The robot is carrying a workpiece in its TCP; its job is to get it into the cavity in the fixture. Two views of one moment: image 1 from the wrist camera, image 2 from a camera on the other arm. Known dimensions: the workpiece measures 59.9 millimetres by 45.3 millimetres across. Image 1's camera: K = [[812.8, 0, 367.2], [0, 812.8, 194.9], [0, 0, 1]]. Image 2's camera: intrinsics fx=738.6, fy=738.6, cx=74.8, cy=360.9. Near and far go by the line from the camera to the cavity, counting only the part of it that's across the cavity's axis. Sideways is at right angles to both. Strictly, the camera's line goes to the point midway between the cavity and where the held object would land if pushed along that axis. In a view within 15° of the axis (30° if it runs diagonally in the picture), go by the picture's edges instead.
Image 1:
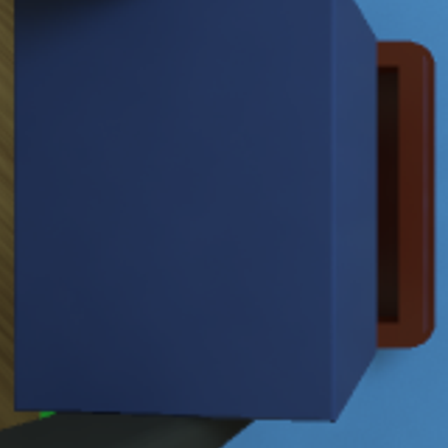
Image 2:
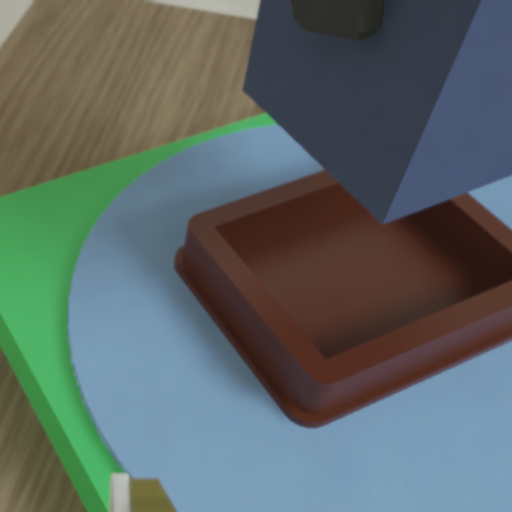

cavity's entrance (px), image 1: (303, 194)
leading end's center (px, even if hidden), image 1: (260, 195)
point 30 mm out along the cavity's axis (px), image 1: (273, 194)
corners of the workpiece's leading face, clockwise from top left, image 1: (150, 45), (374, 40), (374, 350), (150, 344)
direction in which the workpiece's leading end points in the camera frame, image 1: [0.13, 0.00, 0.99]
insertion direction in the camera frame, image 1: [0.12, 0.00, 0.99]
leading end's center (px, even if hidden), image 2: (426, 113)
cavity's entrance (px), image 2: (369, 248)
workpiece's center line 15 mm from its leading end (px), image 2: (456, 44)
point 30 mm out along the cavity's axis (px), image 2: (413, 148)
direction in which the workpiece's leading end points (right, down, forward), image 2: [0.01, 0.59, 0.80]
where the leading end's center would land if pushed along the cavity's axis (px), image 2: (367, 247)
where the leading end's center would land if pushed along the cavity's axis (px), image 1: (301, 195)

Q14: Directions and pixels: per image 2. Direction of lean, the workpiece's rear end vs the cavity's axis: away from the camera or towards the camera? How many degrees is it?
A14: 0.1 deg away

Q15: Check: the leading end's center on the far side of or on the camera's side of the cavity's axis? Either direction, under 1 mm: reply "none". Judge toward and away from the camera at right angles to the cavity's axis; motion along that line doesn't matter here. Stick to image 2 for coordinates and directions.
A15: none
